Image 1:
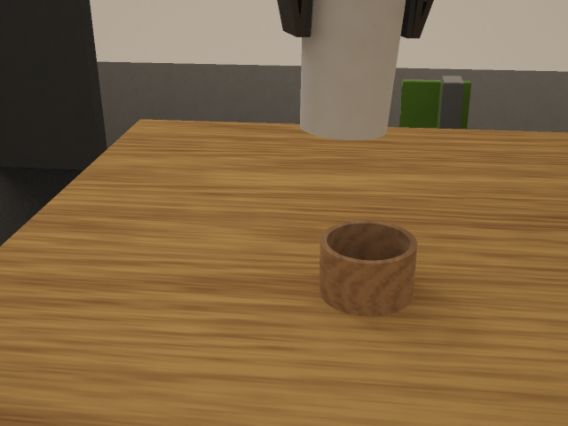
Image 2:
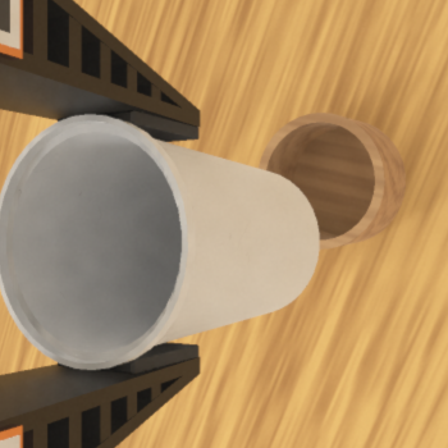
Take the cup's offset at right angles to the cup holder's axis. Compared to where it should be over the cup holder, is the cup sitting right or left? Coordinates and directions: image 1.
left
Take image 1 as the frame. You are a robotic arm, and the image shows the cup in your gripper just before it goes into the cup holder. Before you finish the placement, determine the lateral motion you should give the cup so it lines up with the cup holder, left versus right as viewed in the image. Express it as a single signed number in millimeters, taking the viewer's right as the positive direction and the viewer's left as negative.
+12.2 mm
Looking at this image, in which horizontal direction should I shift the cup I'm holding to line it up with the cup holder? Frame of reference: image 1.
To the right.
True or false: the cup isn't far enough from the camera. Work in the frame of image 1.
True
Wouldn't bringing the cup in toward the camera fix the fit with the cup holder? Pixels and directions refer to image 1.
No
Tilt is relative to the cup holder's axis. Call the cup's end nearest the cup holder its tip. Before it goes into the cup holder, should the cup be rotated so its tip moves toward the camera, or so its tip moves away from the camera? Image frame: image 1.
It should be rotated so its tip moves away from the camera.
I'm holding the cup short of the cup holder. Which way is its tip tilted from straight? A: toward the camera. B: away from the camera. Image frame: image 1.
A
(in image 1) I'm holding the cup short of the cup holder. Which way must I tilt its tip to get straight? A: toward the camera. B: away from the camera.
B
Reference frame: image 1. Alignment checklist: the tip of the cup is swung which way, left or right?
left
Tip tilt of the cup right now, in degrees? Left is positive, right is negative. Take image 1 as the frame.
+3°
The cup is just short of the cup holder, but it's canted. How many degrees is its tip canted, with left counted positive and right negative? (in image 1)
+3°
